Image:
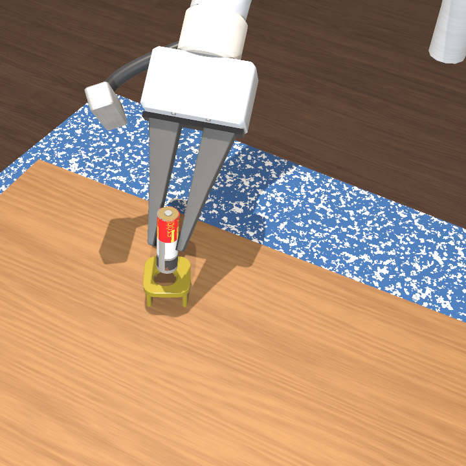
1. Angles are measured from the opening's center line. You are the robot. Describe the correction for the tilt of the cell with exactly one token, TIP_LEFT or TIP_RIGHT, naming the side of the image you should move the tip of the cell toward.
TIP_RIGHT
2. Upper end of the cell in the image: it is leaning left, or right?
right
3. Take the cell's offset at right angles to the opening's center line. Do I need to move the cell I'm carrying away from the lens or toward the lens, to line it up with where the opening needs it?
I need to move it toward the lens.
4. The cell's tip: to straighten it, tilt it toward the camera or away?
Away, by 4°.
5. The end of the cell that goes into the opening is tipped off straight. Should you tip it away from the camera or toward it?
away
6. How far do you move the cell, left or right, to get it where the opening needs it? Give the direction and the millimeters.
2.1 mm left
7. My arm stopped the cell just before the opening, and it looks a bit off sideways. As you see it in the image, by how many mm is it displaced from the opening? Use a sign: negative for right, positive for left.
-2.1 mm
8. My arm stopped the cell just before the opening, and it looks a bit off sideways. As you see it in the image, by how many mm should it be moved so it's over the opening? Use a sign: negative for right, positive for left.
+2.1 mm
